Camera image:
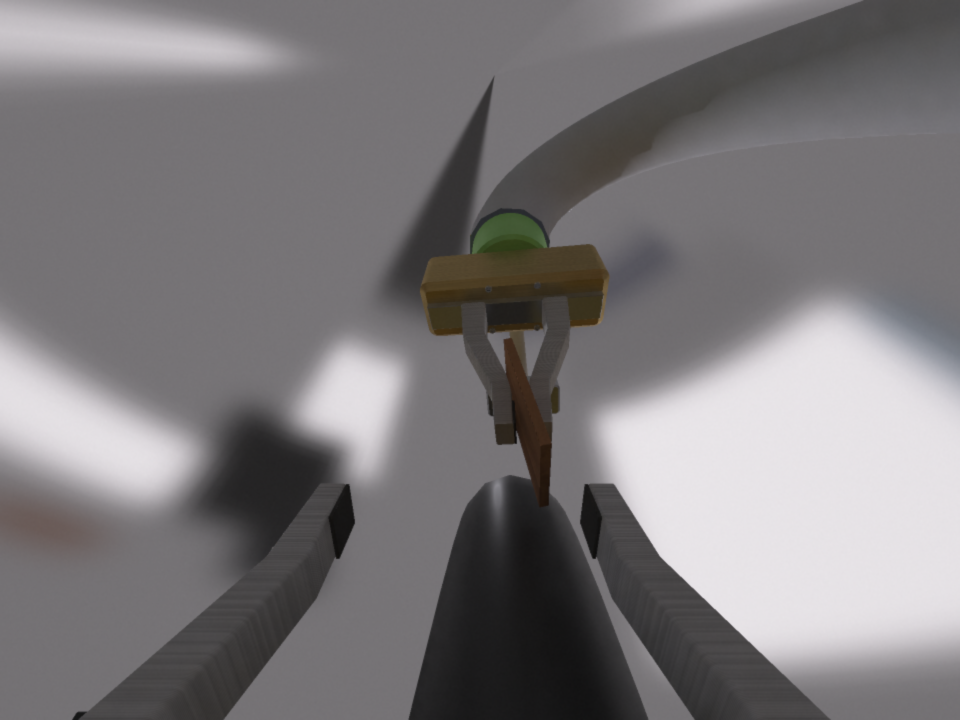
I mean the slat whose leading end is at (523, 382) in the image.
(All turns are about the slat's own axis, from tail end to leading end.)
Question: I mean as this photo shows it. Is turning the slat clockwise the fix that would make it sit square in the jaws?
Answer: Yes

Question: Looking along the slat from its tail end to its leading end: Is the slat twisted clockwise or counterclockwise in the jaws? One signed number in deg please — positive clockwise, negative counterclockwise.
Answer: 10.6
